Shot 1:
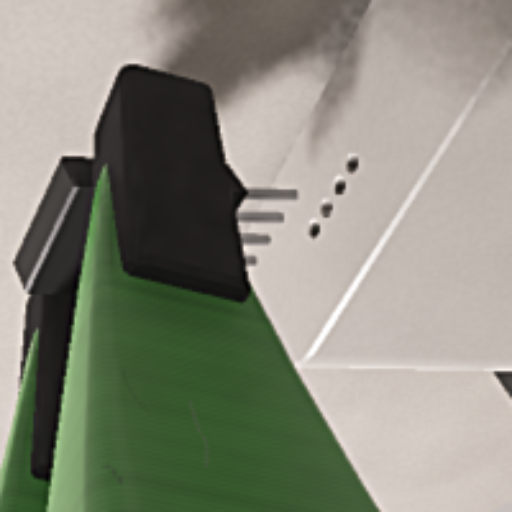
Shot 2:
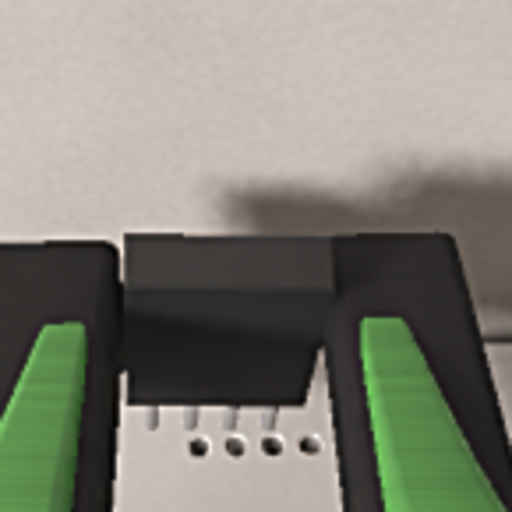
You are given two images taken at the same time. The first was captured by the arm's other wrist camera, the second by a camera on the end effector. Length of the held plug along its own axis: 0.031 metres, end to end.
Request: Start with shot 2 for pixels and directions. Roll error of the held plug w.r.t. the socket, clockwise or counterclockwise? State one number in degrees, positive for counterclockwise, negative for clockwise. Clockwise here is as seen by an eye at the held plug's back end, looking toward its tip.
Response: 0
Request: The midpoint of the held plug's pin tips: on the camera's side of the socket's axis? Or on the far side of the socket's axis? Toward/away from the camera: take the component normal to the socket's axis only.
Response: camera's side
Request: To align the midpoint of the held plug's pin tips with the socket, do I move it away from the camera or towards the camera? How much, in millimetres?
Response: away, 2 mm
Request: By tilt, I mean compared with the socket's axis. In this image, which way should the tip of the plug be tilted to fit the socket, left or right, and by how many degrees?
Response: Right, 4 degrees
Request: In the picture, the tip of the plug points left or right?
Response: left
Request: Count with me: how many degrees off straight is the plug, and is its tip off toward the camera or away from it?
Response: 9 degrees, away from the camera.
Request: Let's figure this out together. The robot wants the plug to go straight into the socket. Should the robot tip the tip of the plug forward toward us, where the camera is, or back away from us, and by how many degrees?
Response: Forward toward us, 9 degrees.
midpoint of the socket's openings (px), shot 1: (332, 197)
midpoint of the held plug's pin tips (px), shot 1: (273, 228)
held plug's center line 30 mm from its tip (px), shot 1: (48, 226)
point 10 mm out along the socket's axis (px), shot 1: (260, 190)
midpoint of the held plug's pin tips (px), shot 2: (209, 424)
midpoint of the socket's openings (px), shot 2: (255, 445)
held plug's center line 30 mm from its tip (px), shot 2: (228, 265)
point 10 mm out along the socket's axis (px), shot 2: (255, 388)
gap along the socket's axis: 7 mm
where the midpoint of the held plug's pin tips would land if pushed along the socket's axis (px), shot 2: (211, 462)
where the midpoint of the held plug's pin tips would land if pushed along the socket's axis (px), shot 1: (323, 232)
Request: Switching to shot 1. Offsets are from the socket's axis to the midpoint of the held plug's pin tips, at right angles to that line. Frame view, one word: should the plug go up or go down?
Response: up
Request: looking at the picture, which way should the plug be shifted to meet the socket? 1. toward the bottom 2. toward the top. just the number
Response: 2
